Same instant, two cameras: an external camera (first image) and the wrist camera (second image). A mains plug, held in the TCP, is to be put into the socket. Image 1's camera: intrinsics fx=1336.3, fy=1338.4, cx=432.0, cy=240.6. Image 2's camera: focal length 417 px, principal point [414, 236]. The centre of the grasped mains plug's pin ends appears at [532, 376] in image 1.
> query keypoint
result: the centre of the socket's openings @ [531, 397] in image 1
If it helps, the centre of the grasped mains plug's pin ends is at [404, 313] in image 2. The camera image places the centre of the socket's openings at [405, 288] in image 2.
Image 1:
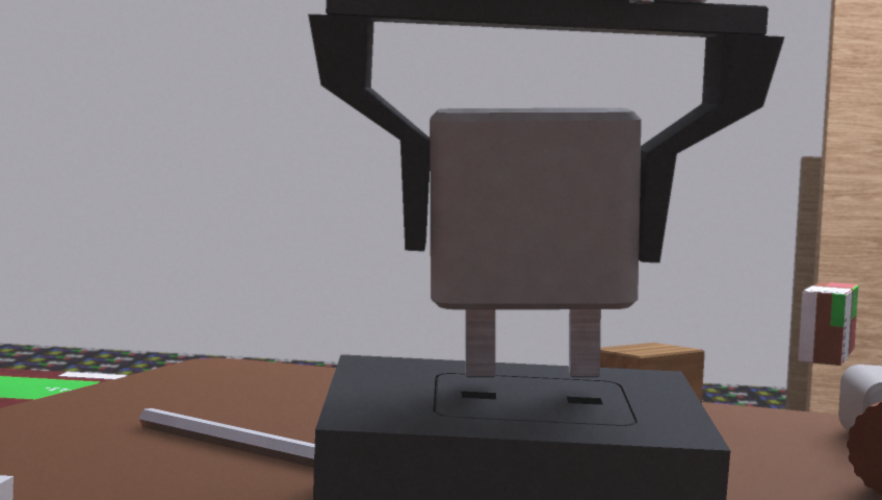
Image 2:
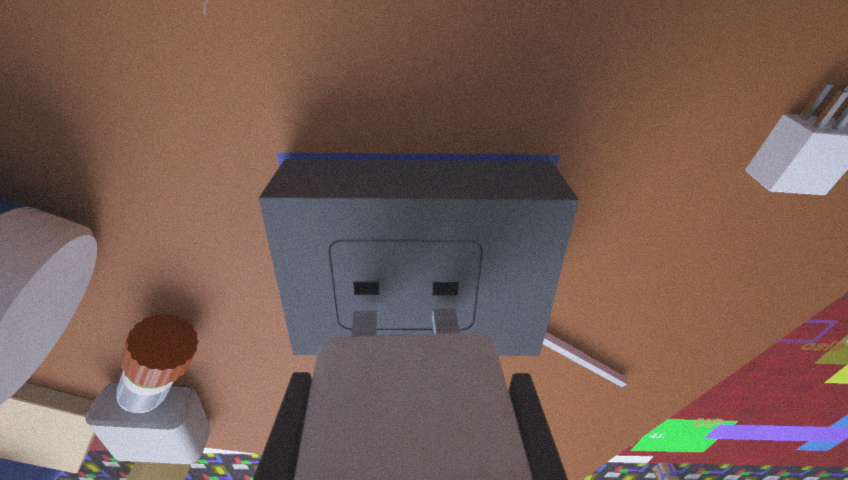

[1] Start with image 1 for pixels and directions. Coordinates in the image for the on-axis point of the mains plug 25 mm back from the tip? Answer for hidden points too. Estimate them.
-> [533, 259]
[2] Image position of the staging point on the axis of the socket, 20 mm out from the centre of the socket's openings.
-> [537, 303]
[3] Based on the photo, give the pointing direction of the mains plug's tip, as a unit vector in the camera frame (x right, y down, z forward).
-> [0.01, 0.99, 0.15]
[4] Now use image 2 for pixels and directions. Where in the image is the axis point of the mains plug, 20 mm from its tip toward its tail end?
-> [407, 372]
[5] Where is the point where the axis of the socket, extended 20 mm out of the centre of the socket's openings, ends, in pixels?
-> [404, 342]
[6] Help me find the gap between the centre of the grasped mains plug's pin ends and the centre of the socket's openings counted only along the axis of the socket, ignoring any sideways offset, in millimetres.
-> 2.8
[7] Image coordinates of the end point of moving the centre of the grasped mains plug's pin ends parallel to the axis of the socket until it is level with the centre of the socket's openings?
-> [404, 306]
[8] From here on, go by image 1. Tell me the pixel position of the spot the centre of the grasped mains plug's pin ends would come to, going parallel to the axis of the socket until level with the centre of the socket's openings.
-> [531, 388]
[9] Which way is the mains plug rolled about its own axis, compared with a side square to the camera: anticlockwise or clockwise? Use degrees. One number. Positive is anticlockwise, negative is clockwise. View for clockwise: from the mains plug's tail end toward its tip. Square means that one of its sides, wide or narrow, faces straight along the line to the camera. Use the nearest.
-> 3
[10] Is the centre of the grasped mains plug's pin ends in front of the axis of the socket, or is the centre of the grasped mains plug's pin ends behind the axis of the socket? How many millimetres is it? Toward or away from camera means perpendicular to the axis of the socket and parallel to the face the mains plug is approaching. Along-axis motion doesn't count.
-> 6.8 mm behind
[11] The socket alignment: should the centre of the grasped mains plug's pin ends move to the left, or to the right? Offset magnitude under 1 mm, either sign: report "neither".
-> neither
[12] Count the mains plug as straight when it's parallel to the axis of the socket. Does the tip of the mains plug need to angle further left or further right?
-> Further left
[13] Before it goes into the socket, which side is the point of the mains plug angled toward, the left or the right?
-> It's angled toward the right.
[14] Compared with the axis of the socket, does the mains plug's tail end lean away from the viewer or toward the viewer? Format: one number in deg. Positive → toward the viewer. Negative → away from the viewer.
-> -1
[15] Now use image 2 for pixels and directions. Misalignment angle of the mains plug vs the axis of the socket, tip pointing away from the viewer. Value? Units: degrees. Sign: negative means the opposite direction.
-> -1
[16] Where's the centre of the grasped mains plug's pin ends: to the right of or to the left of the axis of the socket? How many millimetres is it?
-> 0.2 mm left
